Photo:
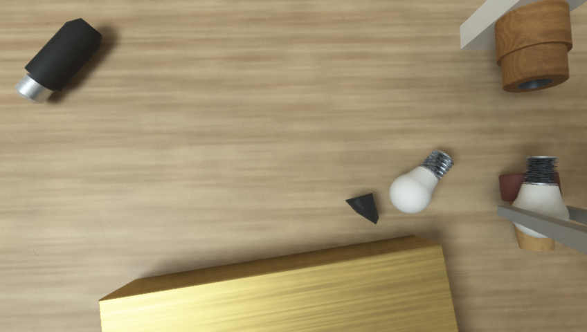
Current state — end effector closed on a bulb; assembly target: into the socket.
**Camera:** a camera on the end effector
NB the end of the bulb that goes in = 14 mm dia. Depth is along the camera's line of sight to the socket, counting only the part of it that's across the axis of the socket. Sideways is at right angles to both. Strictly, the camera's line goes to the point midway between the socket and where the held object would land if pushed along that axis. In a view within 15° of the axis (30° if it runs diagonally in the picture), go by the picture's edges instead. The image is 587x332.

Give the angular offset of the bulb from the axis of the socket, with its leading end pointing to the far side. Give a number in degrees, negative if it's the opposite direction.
-1.9

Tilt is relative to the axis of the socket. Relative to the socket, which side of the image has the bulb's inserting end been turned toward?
Right
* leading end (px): (541,156)
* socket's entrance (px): (534,84)
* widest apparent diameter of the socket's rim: 37 px
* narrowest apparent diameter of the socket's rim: 8 px
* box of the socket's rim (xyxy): [516, 78, 552, 89]
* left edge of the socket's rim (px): (516,87)
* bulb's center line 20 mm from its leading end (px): (539,196)
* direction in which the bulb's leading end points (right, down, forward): [0.05, -1.00, 0.01]
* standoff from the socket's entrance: 37 mm
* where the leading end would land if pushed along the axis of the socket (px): (535,83)
